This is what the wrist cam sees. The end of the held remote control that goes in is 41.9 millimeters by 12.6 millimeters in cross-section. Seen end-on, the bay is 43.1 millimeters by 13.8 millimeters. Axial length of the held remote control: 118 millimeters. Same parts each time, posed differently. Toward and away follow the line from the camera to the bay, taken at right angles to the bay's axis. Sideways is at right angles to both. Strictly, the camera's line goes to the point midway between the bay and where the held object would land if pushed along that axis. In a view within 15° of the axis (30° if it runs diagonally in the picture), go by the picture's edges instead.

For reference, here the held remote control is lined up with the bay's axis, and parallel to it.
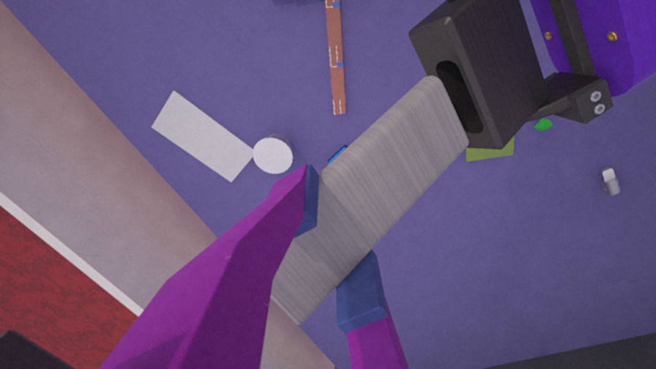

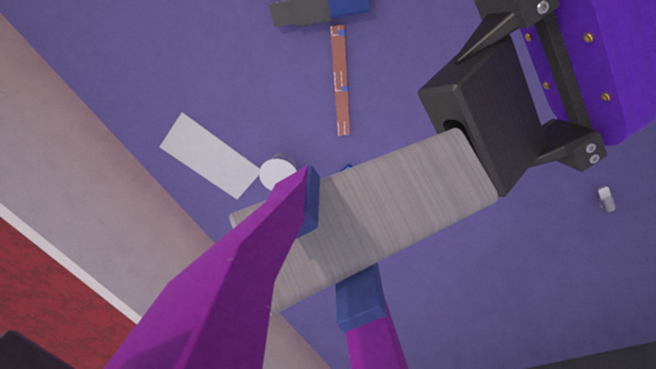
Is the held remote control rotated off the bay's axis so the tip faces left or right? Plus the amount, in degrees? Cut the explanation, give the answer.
19 degrees right
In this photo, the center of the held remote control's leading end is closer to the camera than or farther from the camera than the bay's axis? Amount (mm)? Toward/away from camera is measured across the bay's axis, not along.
8.4 mm closer
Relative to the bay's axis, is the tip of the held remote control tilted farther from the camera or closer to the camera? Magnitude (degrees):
9 degrees farther
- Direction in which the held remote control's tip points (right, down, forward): [0.88, -0.34, 0.34]

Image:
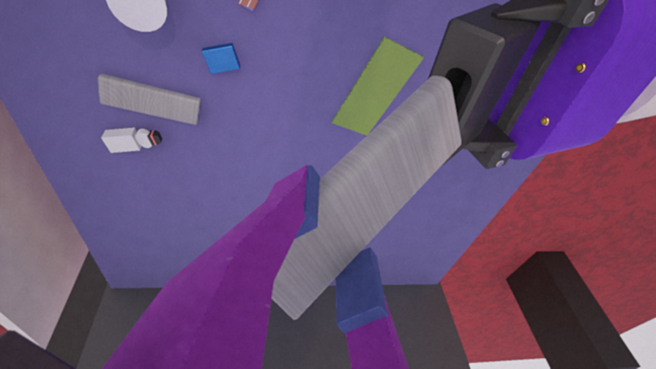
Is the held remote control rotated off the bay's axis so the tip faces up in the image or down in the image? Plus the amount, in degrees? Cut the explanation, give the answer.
9 degrees up
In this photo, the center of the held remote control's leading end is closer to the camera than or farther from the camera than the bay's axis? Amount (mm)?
3.7 mm closer
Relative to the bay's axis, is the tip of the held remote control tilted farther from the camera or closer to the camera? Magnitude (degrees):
18 degrees closer
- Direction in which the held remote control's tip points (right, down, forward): [0.70, -0.65, 0.29]

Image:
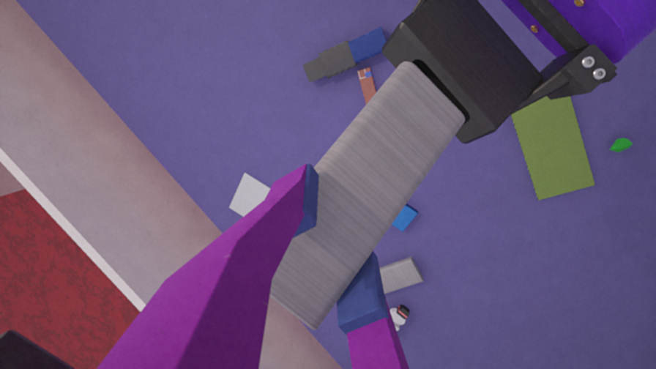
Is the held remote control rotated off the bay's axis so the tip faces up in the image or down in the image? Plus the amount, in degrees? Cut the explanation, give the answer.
8 degrees up
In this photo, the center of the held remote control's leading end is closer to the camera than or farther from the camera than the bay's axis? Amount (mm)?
12.1 mm closer
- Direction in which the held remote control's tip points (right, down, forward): [0.60, -0.75, 0.26]

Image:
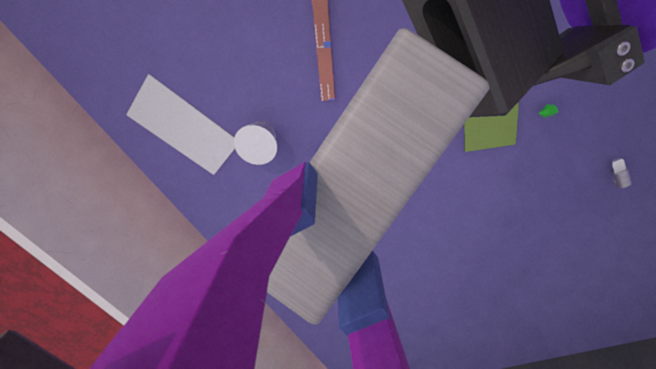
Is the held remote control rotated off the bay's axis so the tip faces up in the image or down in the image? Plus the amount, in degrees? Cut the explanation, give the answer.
13 degrees up
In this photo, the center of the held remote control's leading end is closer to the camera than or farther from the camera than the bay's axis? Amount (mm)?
0.2 mm closer
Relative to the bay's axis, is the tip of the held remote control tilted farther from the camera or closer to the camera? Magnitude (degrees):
23 degrees closer
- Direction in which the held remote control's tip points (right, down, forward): [0.56, -0.82, -0.12]
